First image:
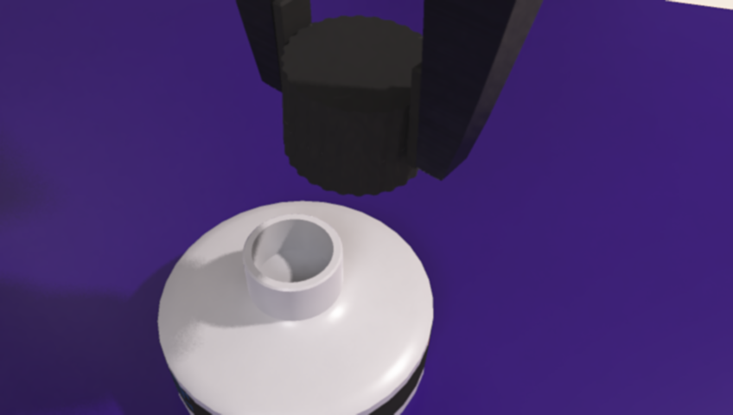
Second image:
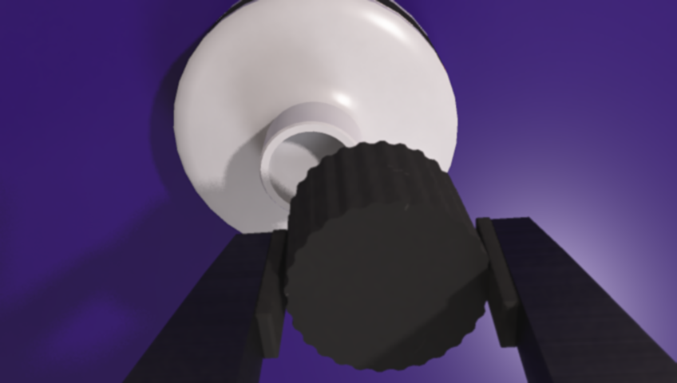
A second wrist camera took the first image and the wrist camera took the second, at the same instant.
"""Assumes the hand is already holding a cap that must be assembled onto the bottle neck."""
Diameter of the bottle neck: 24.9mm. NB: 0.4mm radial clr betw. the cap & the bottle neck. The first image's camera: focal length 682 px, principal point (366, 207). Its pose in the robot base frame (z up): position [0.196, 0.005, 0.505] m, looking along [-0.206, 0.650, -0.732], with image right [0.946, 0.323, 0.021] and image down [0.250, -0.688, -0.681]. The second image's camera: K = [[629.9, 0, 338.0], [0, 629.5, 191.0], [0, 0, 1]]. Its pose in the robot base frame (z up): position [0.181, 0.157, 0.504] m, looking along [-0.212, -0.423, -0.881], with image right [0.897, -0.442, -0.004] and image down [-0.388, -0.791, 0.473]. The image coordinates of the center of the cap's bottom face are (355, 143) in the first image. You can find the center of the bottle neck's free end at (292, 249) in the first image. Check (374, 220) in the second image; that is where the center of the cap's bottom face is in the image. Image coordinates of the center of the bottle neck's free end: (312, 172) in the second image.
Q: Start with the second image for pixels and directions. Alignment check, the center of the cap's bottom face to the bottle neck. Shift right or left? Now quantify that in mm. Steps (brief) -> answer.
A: Leading end at (374, 220), bottle neck at (312, 172)
Gap along the axis ≈ 37.4 mm
Pushed straight on, it lands at (366, 134)
Its miss has a component of 54.0 px right
Scale that way ≈ 4.39 px/mm
Offset = 54.0 / 4.39 = 12.3 mm
So: 12.3 mm left

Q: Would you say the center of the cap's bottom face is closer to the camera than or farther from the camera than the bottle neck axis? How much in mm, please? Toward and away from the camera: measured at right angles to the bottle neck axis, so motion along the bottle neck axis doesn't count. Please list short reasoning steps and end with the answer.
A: The second image: leading end at (374, 220), bottle neck at (312, 172)
The first image: leading end at (355, 143), bottle neck at (292, 249)
Let g be the gap along the axis, d the offset away from the second image's camera, and s the offset to the right in the second image
s ≈ 12.3 mm
In the second image it looks 7.3 mm out along the axis: 0.45 g + 0.89 d - 0.08 s = 7.3
In the first image it looks 20.5 mm out along the axis: 0.64 g - 0.46 d - 0.62 s = 20.5
Solving: g = 37.1 mm, d = -9.5 mm
So: 9.5 mm closer

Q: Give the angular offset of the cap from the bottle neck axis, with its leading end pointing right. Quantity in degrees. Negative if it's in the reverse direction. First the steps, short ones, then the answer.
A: Leading end at (374, 220)
20 mm back along its center line: (388, 289)
If it were straight, that would be at (380, 291)
The difference has a component of 7.2 px right
At about 6.96 px/mm, that's 7.2 / 6.96 = 1.0 mm
Its back end leans asin(1.0 / 20) = 3° that way, so its leading end points left
So: -3

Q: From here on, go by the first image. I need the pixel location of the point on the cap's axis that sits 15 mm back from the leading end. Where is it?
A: (360, 85)

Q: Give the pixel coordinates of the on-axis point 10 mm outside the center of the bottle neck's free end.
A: (290, 222)

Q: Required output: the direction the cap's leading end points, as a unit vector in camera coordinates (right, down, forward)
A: [-0.07, 0.66, 0.75]

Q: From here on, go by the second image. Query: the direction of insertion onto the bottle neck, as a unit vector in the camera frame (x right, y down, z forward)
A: [0.00, -0.47, 0.88]

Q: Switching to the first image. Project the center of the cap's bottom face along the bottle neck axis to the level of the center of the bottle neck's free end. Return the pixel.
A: (354, 257)
